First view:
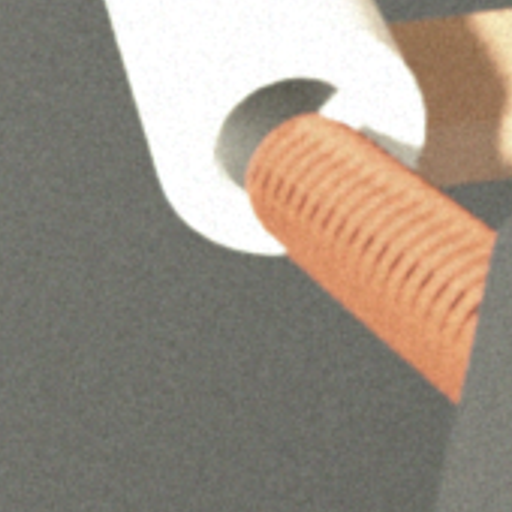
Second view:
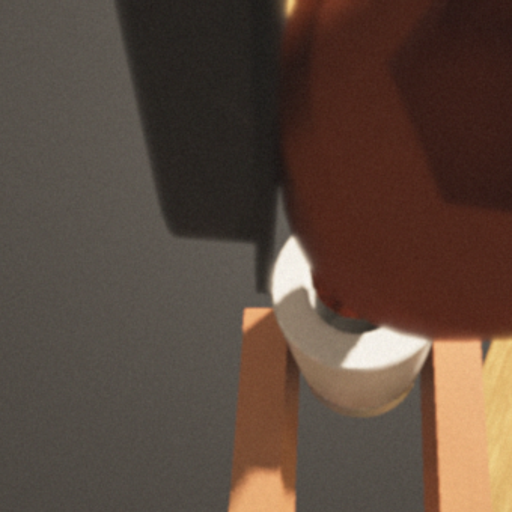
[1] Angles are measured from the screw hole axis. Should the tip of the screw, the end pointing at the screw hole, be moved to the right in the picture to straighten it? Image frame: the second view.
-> Yes
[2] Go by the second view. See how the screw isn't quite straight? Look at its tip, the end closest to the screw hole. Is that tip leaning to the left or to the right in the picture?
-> Left
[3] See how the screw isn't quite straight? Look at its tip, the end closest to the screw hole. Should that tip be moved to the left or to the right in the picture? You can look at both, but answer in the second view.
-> Right
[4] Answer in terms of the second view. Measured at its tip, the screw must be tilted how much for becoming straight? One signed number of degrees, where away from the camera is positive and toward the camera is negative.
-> -16.0°
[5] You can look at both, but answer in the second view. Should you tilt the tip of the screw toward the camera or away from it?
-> toward
